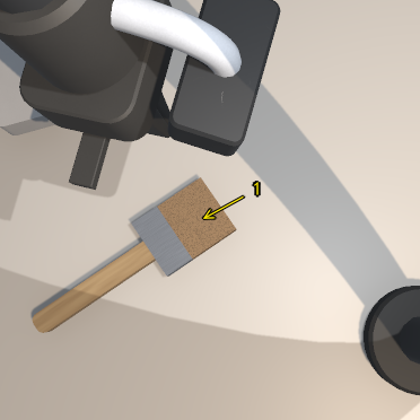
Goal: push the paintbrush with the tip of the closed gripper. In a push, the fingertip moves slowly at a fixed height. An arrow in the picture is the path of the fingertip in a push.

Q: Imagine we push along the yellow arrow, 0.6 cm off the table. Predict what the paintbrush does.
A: It slides along with almost no turn.
